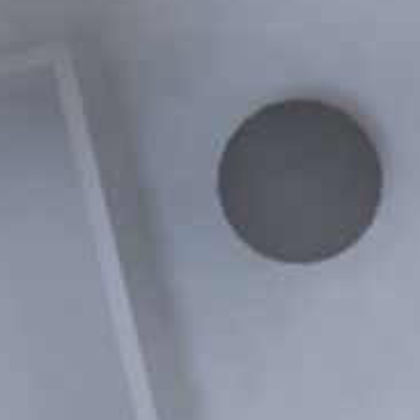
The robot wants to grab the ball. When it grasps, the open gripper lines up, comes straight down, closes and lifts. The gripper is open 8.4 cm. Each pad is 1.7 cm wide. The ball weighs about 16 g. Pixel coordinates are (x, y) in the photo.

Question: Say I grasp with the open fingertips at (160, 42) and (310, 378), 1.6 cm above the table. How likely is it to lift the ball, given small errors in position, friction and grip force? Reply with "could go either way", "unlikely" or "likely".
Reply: could go either way
